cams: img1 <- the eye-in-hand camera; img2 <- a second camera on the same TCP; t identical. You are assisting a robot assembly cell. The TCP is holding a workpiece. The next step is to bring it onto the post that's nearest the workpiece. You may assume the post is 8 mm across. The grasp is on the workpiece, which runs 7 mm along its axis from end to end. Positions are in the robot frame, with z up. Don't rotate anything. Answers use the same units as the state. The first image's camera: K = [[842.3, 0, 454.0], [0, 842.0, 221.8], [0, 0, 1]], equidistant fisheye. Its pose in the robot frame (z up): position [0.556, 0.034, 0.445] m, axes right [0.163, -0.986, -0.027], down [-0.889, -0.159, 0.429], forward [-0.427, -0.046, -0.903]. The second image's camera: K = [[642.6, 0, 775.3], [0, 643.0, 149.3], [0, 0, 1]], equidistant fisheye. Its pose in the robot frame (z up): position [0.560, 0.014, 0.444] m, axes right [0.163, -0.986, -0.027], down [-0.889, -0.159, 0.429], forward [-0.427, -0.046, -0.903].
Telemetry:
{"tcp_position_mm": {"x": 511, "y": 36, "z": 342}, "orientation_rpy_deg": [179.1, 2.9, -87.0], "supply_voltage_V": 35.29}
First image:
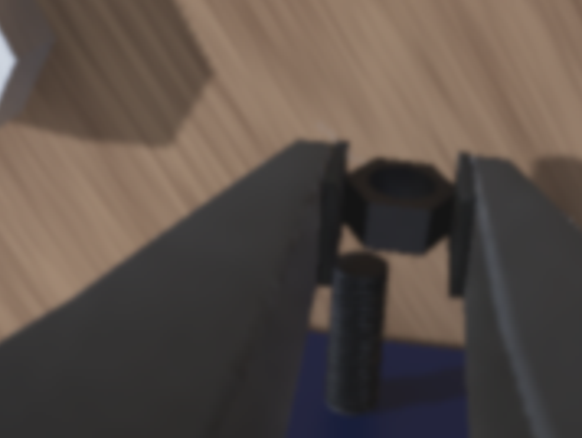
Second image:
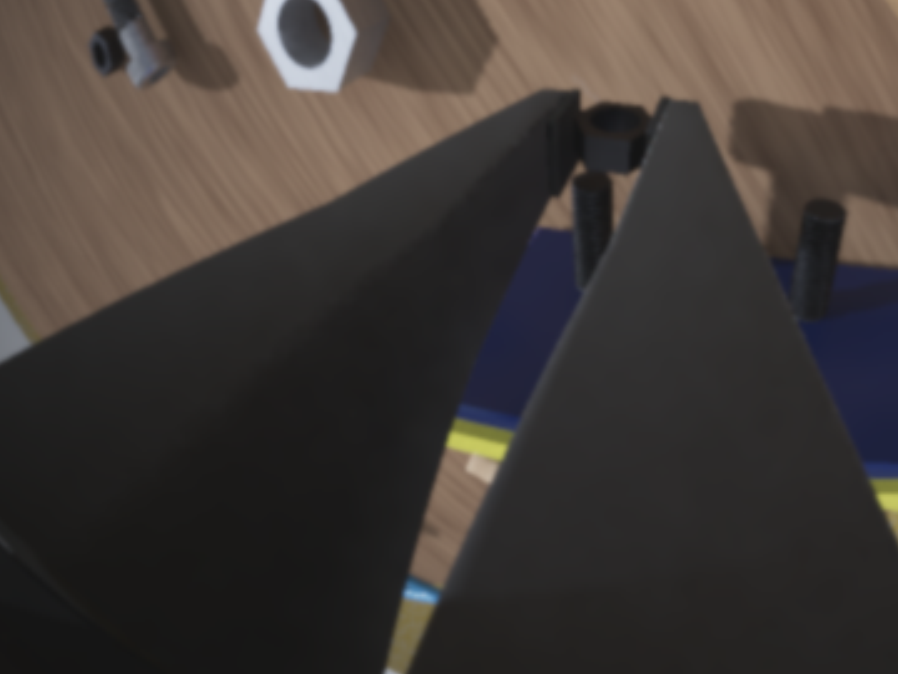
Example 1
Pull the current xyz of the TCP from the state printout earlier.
{"x": 511, "y": 36, "z": 342}

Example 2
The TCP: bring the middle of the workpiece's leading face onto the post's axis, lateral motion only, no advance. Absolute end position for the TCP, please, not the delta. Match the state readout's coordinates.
{"x": 511, "y": 40, "z": 342}

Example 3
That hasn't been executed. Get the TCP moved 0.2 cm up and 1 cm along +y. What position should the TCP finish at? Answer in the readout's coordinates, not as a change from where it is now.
{"x": 511, "y": 46, "z": 344}
